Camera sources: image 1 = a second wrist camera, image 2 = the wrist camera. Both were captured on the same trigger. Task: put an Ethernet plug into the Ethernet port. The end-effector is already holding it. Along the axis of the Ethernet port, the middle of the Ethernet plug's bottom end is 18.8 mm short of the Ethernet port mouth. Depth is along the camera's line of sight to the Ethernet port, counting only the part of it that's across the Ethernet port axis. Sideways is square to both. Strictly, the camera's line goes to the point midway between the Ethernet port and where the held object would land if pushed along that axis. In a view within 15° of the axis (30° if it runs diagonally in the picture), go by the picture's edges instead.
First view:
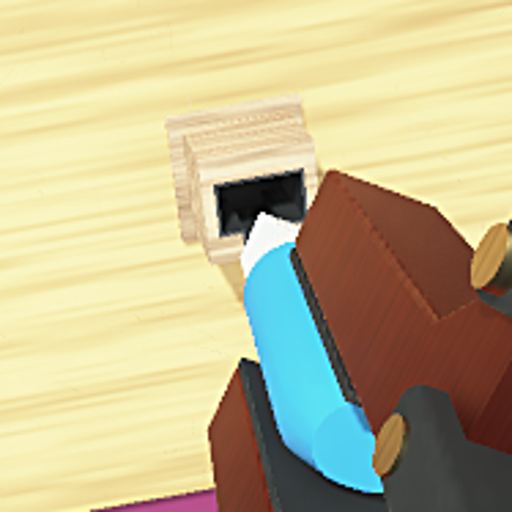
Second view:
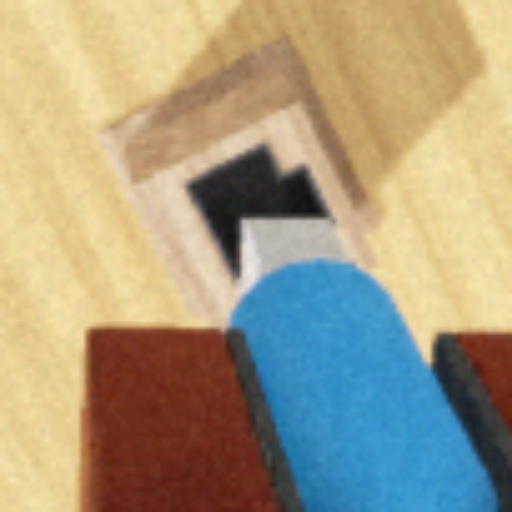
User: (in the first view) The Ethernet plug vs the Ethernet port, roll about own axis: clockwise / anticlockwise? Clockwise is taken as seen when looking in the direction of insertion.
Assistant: Clockwise
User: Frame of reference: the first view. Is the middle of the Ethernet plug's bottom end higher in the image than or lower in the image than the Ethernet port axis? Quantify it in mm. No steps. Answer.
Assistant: 0.0 mm
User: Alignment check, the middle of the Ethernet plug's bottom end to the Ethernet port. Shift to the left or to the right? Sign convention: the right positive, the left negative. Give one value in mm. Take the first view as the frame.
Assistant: 0.0
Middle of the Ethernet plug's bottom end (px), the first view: (291, 249)
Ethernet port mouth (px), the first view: (261, 203)
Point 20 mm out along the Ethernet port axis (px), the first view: (292, 252)
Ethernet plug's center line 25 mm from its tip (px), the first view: (323, 329)
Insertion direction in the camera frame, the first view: [-0.09, -0.43, 0.90]
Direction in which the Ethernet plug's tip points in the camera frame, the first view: [-0.01, -0.44, 0.90]
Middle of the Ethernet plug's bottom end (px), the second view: (280, 287)
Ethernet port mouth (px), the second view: (256, 226)
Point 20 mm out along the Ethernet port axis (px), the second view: (282, 292)
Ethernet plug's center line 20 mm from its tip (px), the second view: (320, 387)
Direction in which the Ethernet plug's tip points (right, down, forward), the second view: [-0.01, -0.44, 0.90]
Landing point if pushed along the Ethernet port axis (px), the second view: (256, 225)
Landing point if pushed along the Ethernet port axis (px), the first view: (261, 203)
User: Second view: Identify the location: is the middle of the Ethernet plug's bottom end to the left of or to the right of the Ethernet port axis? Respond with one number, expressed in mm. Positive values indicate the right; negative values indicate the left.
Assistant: 0.0
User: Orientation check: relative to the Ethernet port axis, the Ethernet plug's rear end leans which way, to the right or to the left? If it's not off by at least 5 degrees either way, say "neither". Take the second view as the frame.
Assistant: neither
